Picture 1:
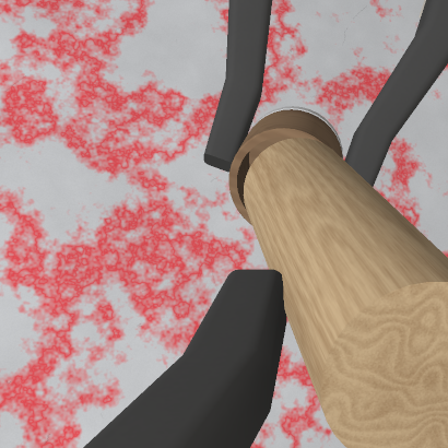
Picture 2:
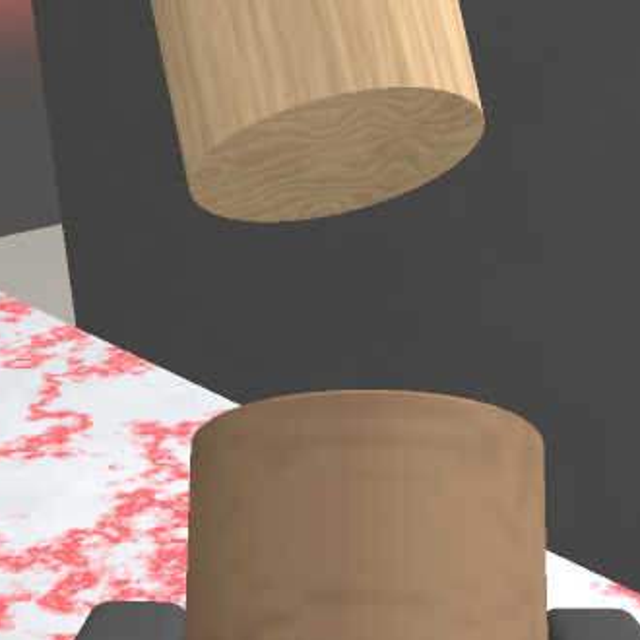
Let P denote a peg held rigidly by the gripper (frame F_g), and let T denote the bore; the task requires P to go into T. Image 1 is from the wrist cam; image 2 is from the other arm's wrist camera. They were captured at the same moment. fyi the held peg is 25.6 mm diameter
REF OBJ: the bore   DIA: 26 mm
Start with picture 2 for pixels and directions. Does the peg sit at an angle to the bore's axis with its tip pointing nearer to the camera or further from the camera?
further

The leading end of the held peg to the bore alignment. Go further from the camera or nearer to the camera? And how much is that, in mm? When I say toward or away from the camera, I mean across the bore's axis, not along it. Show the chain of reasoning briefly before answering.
Picture 2: tip at [336, 161], bore at [365, 445]
Picture 1: tip at [297, 191], bore at [285, 184]
Let g be the gap along the axis, d the offset away from picture 2's camera, and s the offset to the right in picture 2
s ≈ -2.7 mm
In picture 2 it looks 24.1 mm out along the axis: 0.96 g - 0.29 d = 24.1
In picture 1 it looks 0.8 mm out along the axis: 0.3 g + 0.95 d - 0.09 s = 0.8
Solving: g = 23.1 mm, d = -6.7 mm
Final answer: further, 6.7 mm

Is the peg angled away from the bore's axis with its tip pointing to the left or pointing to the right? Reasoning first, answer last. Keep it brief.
Tip at [336, 161]
10 mm back along its center line: [312, 50]
If it were straight, that would be at [337, 55]
The difference has a component of 24.5 px to the left
At about 11.58 px/mm, that's 24.5 / 11.58 = 2.1 mm
Its back end leans asin(2.1 / 10) = 12° that way, so its tip points to the right
Final answer: right

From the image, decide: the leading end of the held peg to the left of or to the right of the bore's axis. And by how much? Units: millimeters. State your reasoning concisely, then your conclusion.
Tip at [336, 161], bore at [365, 445]
Gap along the axis ≈ 23.1 mm
Pushed straight in, it lands at [333, 421]
Its miss has a component of 32.3 px to the left
Scale that way ≈ 11.82 px/mm
Offset = 32.3 / 11.82 = 2.7 mm
Final answer: left, 2.7 mm
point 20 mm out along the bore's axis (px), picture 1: [278, 208]
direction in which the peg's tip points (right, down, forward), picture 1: [-0.23, -0.34, 0.91]
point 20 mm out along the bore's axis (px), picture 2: [367, 232]
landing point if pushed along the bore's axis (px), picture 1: [303, 165]

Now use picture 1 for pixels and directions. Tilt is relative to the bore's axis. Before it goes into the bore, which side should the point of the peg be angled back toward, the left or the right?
It should be angled back toward the right.

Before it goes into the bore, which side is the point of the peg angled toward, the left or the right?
It's angled toward the left.
